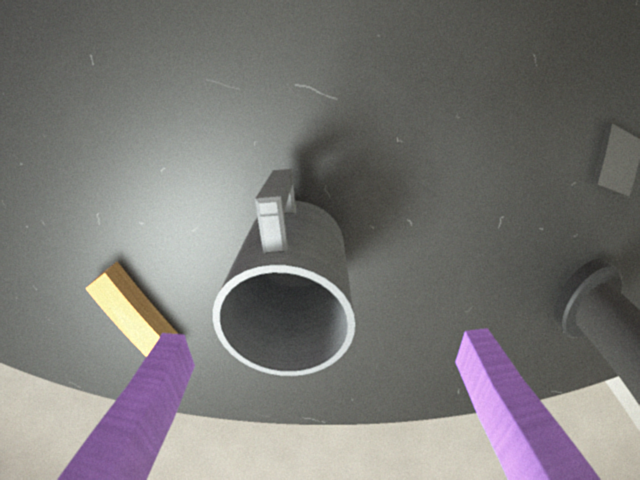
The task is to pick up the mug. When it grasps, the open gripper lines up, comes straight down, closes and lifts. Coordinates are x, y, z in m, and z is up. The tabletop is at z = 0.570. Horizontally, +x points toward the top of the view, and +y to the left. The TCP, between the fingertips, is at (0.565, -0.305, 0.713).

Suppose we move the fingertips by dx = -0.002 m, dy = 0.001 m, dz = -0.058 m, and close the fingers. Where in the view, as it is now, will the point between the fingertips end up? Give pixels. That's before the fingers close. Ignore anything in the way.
(322, 272)

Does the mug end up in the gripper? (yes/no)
no

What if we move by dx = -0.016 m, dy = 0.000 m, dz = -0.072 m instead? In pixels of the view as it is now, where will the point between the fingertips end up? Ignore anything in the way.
(323, 282)

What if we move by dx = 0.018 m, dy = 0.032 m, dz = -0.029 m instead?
(239, 266)

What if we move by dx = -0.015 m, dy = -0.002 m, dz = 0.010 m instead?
(330, 406)
